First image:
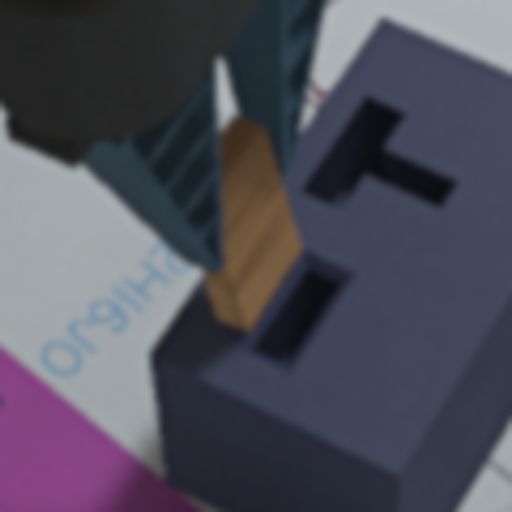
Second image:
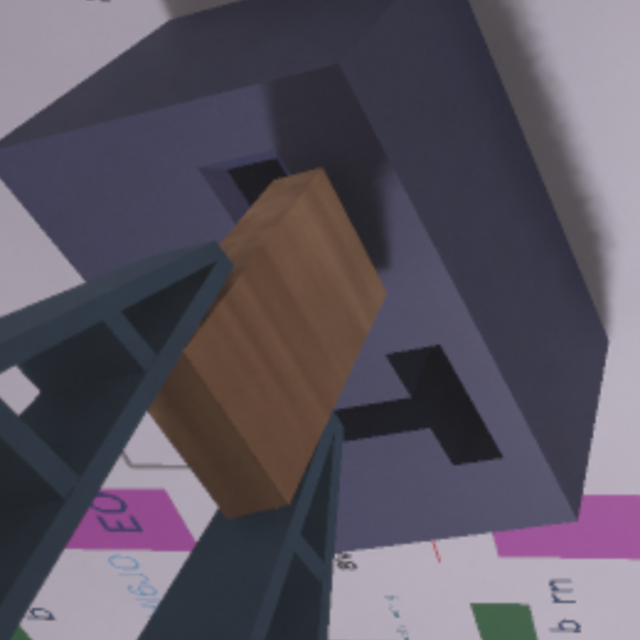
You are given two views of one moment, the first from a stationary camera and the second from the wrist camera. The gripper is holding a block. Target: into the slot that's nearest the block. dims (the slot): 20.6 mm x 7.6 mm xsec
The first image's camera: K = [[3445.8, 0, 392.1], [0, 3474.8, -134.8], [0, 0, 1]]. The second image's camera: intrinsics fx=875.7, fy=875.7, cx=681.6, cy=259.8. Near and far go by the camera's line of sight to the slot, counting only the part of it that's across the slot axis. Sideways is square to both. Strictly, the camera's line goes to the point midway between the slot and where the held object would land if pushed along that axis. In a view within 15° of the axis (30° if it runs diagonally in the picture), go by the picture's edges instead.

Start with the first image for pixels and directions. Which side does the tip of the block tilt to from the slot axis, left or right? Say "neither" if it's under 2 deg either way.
right
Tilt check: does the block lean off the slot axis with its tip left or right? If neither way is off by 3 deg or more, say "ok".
right
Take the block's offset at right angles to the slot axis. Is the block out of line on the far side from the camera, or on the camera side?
On the far side from the camera, 5.1 mm.
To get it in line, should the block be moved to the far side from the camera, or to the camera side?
To the camera side, 5.1 mm.
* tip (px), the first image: (260, 282)
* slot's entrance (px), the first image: (296, 310)
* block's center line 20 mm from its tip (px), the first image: (240, 223)
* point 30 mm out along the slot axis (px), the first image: (289, 218)
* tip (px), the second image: (332, 238)
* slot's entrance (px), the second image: (284, 235)
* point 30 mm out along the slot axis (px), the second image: (170, 390)
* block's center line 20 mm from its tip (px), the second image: (279, 324)
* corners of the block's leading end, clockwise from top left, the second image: (273, 180), (322, 167), (387, 292), (342, 304)
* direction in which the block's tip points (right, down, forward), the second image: [-0.04, -0.50, 0.86]
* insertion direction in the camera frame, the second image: [0.05, -0.59, 0.81]
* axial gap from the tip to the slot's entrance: 0.25 cm
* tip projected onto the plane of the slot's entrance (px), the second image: (339, 228)
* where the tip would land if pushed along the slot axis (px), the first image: (261, 290)
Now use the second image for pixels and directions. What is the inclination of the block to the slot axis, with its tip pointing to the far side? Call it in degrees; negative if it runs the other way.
8
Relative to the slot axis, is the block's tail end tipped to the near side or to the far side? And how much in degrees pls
near side, 8 deg
